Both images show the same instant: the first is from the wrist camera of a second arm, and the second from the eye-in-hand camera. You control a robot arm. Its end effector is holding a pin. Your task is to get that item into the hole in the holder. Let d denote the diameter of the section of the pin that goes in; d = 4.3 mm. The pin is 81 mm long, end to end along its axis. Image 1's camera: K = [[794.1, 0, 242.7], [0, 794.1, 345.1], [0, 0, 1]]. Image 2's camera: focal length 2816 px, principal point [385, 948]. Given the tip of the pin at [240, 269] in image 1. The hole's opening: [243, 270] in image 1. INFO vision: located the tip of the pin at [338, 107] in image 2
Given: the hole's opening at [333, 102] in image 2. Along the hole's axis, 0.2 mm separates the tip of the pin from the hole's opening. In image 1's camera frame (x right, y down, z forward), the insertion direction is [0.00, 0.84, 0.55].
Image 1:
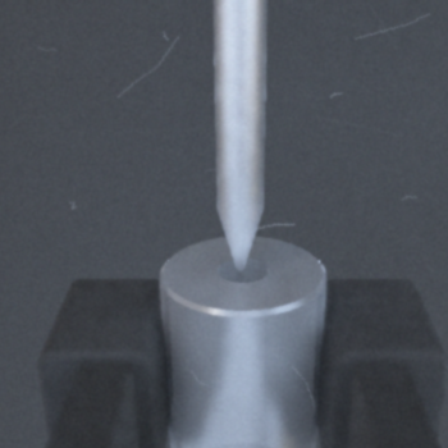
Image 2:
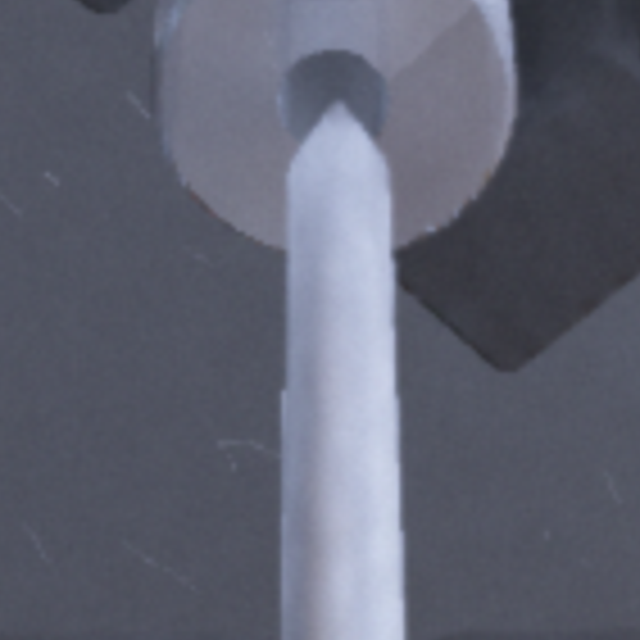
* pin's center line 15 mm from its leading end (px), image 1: [240, 116]
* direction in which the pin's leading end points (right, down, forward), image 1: [0.00, 0.84, 0.55]
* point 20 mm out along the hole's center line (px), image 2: [335, 344]
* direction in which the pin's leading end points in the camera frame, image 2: [-0.02, -0.69, 0.72]
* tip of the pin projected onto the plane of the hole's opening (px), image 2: [338, 106]
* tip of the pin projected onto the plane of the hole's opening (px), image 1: [240, 270]
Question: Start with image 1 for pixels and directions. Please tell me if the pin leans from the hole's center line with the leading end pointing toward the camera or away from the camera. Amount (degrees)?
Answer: 0 degrees
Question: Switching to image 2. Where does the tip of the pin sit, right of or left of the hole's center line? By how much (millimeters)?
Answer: 0.2 mm right
